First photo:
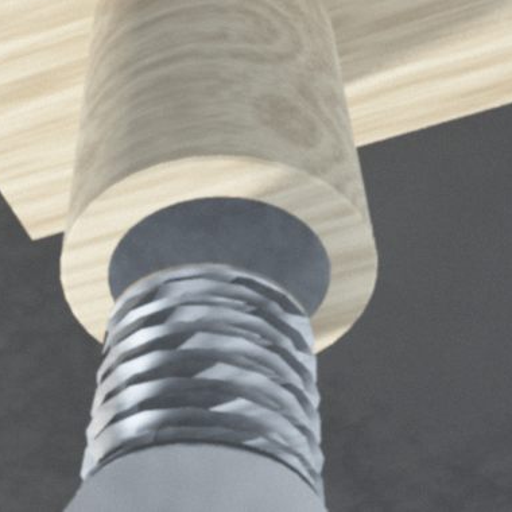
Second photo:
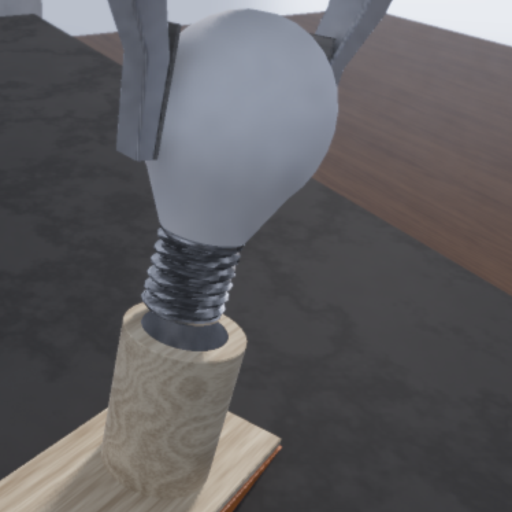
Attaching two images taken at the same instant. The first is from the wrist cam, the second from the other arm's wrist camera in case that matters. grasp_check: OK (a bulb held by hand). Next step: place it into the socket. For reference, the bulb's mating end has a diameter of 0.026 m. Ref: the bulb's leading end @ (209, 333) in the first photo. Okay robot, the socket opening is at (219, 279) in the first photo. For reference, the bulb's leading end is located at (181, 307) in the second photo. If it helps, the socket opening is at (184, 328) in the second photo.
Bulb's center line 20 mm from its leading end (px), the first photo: (202, 473)
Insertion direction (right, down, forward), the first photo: [-0.01, -0.64, 0.77]
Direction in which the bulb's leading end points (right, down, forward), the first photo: [0.05, -0.62, 0.78]
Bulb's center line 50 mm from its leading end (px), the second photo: (226, 145)
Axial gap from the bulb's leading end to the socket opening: 4.4 mm
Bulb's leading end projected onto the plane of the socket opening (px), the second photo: (178, 320)
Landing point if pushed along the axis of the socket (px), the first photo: (208, 306)
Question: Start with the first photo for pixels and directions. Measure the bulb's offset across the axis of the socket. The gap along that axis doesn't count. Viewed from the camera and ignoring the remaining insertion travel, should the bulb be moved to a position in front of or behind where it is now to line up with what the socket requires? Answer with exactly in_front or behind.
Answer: in_front
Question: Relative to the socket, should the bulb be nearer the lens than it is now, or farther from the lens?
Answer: Nearer
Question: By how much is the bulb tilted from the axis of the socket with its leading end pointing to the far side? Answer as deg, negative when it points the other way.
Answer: 1
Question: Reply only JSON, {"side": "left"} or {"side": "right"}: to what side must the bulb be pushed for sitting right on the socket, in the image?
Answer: {"side": "right"}
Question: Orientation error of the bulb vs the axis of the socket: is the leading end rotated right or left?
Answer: Right
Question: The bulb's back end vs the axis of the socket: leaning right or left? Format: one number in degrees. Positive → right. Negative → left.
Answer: -3
